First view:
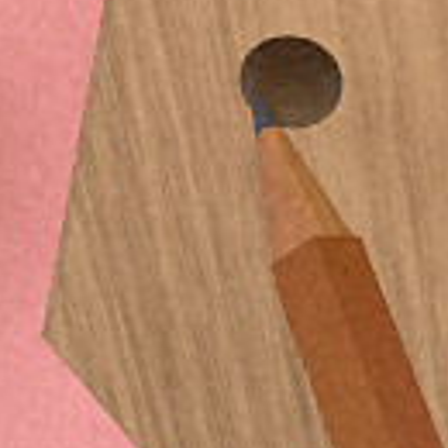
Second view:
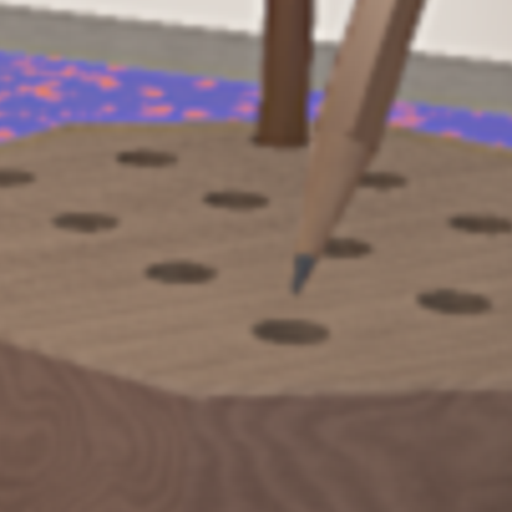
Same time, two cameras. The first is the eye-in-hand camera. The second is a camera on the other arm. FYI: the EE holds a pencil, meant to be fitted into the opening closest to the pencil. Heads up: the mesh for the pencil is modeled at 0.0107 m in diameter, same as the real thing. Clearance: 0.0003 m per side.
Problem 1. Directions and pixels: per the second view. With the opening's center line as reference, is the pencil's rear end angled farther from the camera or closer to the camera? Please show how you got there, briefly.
If it were straight, the pencil would be seen about 71° from end-on
It's seen about 103° from end-on
Its rear end leans 103 - 71 = 32° farther from the camera, so its leading end points closer to the camera
Answer: Farther

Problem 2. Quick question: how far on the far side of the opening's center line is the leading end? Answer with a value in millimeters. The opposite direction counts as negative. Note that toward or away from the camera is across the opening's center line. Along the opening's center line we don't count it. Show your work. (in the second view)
The second view: leading end at (294, 294), opening at (290, 331)
The first view: leading end at (254, 95), opening at (291, 82)
Let g be the gap along the axis, d the offset away from the second view's camera, and s the offset to the right in the second view
s ≈ 0.3 mm
In the second view it looks 5.2 mm out along the axis: 0.94 g + 0.33 d = 5.2
In the first view it looks -3.4 mm across the axis (right is positive): 0.96 d - 0.28 s = -3.4
Solving: g = 6.7 mm, d = -3.5 mm
Answer: -3.5

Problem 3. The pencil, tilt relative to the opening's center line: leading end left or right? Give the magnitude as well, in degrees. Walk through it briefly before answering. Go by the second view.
Leading end at (294, 294)
30 mm back along its center line: (360, 92)
If it were straight, that would be at (309, 77)
The difference has a component of 53.3 px right
At about 7.45 px/mm, that's 53.3 / 7.45 = 7.2 mm
Its rear end leans asin(7.2 / 30) = 14° that way, so its leading end points left
Answer: Left, 14°
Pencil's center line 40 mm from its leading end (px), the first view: (375, 415)
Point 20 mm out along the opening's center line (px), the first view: (275, 165)
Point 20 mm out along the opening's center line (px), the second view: (299, 193)
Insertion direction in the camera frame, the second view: [-0.02, 0.91, 0.41]
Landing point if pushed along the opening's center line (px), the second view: (291, 340)
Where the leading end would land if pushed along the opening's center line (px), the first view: (260, 70)
